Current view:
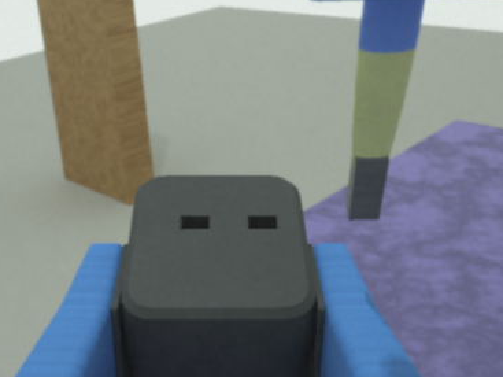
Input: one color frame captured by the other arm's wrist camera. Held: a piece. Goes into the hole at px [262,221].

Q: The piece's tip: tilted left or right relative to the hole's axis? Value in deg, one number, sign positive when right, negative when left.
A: +1

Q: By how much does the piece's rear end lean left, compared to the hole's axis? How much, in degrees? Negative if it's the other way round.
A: +1

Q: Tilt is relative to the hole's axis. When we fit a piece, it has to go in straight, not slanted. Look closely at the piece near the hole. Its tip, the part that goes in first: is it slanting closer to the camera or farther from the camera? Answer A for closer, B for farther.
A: B

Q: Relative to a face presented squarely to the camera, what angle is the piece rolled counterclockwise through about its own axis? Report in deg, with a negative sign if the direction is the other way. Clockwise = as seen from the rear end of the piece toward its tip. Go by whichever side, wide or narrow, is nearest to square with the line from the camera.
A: +16

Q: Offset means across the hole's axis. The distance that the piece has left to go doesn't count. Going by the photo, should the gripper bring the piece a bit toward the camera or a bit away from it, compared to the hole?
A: A bit away from the camera, 8 mm.

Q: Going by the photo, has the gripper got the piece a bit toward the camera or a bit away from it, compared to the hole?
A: A bit toward the camera, 8 mm.
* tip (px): (362, 213)
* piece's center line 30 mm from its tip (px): (387, 47)
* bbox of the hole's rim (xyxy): [248, 215, 277, 228]
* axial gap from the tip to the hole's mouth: 11 mm
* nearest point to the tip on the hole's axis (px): (265, 169)
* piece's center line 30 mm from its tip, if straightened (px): (390, 30)
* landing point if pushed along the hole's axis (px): (353, 266)
